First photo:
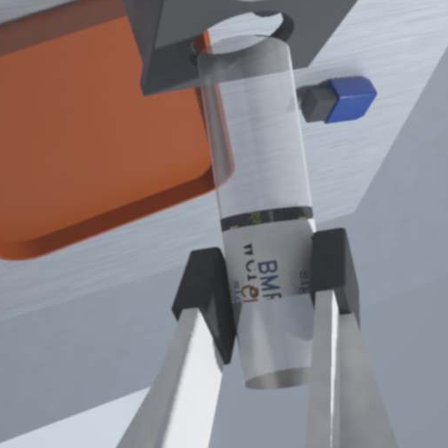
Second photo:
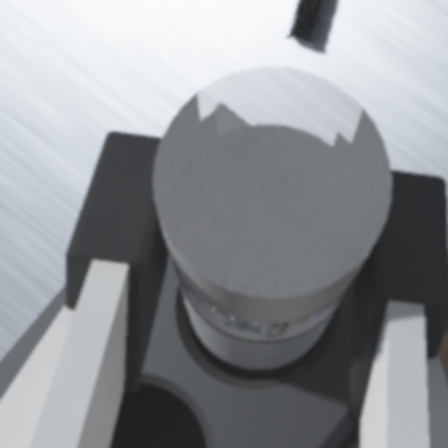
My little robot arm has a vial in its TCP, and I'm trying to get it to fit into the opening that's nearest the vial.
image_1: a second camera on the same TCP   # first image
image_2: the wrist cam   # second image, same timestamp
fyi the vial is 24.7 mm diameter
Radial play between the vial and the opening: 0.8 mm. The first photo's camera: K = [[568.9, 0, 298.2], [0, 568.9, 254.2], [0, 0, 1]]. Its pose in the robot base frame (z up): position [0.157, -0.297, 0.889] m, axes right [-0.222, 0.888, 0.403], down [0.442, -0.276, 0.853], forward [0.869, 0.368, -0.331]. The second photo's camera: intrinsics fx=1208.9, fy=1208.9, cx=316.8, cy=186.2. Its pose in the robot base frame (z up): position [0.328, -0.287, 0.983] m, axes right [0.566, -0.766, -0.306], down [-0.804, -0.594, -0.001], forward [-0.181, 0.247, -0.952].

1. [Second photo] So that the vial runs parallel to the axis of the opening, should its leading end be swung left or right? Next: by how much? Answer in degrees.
10° right

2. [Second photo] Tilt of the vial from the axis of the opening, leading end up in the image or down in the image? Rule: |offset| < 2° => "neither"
neither
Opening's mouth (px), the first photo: (241,42)
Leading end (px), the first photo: (243,52)
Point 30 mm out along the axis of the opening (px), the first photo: (277,148)
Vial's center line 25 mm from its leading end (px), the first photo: (256,144)
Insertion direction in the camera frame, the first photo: [-0.32, -0.95, 0.05]
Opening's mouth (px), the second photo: (257,304)
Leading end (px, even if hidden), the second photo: (259,298)
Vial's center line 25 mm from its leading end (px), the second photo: (262,275)
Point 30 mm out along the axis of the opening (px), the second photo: (224,274)
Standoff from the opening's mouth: 2.2 mm
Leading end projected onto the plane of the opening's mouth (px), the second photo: (261,300)
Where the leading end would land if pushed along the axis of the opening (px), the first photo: (240,44)

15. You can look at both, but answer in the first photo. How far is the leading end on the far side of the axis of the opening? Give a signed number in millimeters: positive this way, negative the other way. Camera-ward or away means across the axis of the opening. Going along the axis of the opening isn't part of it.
1.0

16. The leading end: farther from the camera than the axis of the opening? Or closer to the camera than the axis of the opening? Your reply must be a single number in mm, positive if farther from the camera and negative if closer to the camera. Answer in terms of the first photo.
1.0

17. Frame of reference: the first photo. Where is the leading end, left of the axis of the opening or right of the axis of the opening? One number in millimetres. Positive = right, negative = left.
-0.5

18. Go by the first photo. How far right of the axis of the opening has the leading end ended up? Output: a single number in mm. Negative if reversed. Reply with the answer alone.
-0.5
